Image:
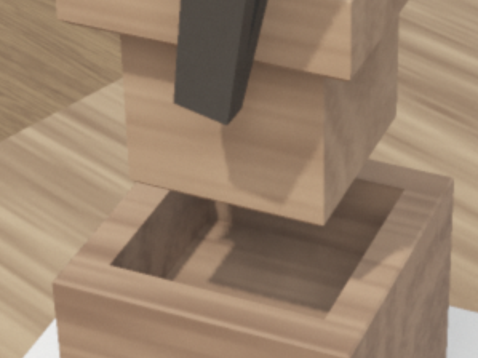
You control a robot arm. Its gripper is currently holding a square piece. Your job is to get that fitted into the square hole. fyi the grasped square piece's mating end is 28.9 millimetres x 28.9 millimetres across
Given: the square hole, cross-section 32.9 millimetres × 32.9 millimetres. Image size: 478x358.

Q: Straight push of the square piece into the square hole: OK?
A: Yes. It's lined up and straight, so slide it straight in.
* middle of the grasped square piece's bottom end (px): (266, 153)
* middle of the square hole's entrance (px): (261, 225)
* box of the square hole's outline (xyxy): [108, 144, 404, 319]
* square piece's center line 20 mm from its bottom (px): (264, 32)
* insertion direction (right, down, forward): [0.00, 0.87, 0.50]
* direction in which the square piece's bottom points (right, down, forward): [0.00, 0.87, 0.50]
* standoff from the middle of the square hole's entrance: 13.1 mm
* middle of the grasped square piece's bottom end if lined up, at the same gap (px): (259, 151)
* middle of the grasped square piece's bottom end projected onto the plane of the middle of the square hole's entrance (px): (268, 227)
